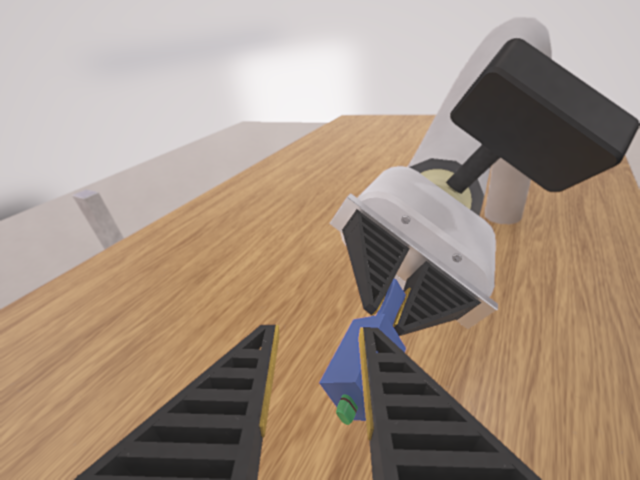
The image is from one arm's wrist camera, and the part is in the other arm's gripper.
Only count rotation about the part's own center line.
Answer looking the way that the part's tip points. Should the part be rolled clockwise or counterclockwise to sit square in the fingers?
Clockwise
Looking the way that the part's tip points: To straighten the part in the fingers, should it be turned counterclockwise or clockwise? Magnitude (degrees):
Clockwise, 27.0°
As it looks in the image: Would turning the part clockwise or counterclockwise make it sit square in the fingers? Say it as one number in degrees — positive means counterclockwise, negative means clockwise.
27.0
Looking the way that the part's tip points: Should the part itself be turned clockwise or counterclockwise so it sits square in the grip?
Clockwise
